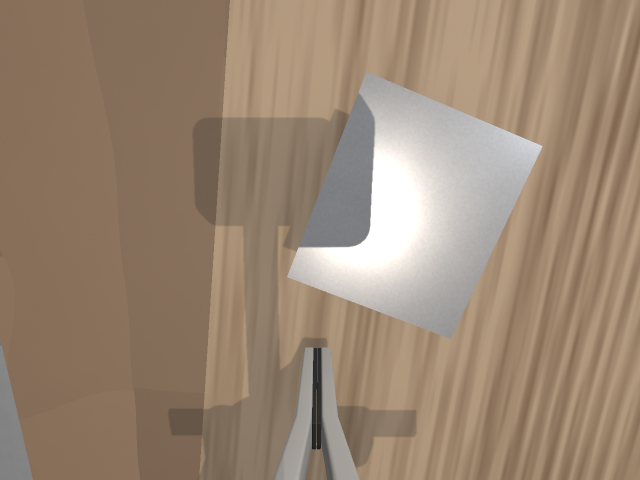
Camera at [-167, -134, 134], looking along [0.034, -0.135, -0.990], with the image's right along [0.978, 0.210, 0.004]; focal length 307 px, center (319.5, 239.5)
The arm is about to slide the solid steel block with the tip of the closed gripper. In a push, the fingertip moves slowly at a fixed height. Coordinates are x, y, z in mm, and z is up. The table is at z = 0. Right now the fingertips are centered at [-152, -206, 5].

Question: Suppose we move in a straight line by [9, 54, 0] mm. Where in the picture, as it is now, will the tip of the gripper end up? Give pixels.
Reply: [364, 251]

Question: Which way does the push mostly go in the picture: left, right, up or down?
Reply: up

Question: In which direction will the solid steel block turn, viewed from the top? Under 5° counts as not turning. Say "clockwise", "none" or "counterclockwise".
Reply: none
